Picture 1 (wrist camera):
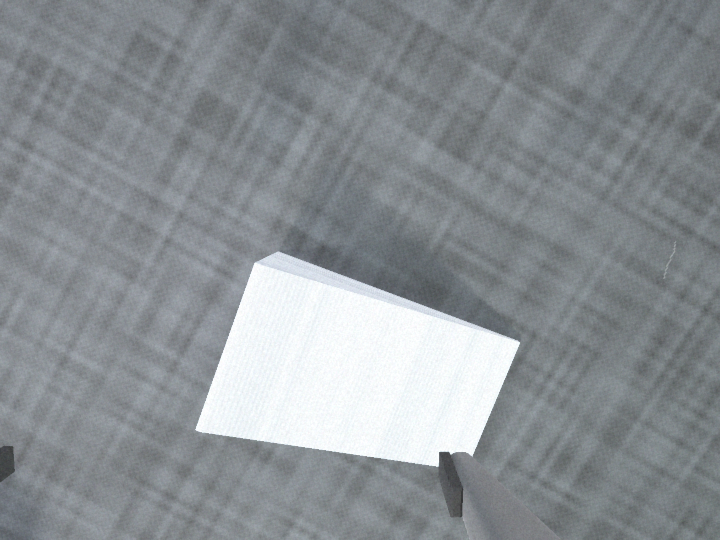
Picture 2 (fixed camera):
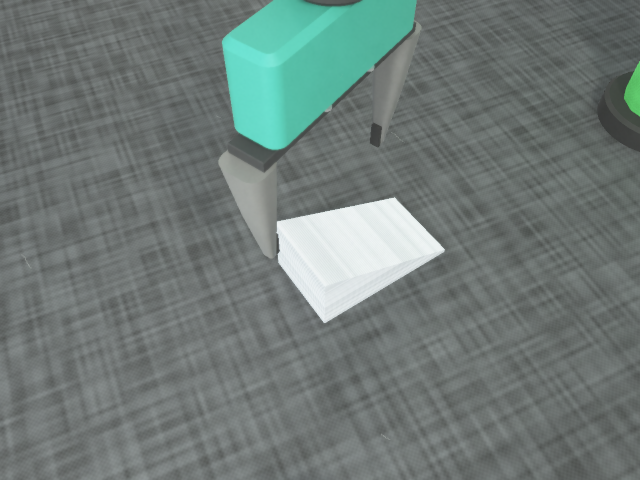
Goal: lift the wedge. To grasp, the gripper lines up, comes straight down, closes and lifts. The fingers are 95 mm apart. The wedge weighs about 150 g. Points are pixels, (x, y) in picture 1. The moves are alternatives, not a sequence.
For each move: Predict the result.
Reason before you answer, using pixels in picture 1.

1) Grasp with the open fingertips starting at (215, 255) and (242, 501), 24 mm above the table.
Way in: clear.
The fingers overlap it by 24 mm from their tips.
They meet a corner or a slope.
That's too steep for friction to hold.
Answer: It slips out as the fingers close.

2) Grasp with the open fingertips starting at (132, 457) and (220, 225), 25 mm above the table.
Way in: clear.
Between the pads: nothing. They close 17 mm to the side of it.
Answer: The fingers miss it, and close on air.
